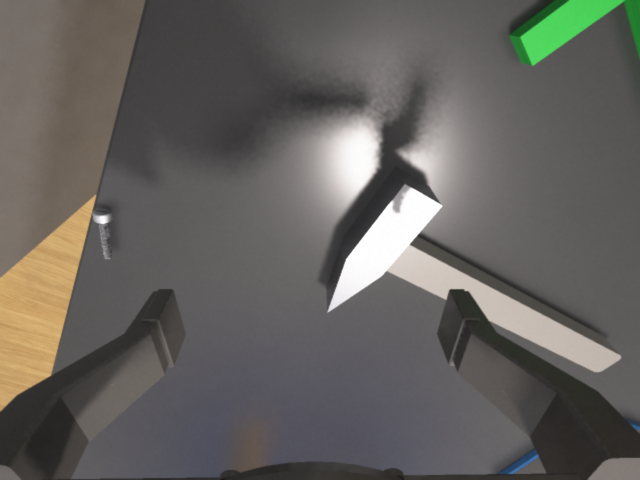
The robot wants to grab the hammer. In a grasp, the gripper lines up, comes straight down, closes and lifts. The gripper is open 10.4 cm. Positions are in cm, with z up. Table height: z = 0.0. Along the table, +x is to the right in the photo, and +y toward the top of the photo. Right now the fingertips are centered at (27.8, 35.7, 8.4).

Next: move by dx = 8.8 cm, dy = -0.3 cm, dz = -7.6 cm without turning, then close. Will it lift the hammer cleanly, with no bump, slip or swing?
No

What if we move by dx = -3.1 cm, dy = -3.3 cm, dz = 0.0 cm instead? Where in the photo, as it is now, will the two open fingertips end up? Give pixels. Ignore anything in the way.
(125, 368) and (359, 367)

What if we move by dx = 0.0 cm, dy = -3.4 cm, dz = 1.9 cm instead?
(183, 408) and (441, 406)

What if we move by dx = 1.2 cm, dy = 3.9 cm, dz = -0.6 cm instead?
(197, 219) and (491, 220)

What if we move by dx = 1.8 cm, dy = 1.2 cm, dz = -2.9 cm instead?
(236, 246) and (468, 246)
